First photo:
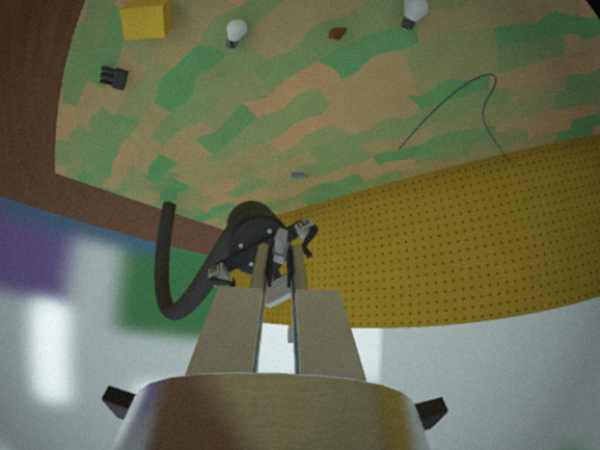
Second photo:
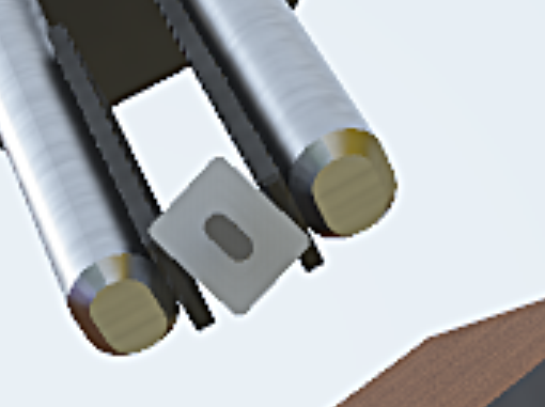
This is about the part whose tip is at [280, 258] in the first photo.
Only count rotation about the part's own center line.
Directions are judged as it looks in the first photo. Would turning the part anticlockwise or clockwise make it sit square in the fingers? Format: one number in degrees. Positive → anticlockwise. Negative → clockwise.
18.4

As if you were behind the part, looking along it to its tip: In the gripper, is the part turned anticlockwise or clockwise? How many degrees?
clockwise, 18.4 degrees

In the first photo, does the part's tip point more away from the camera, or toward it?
away
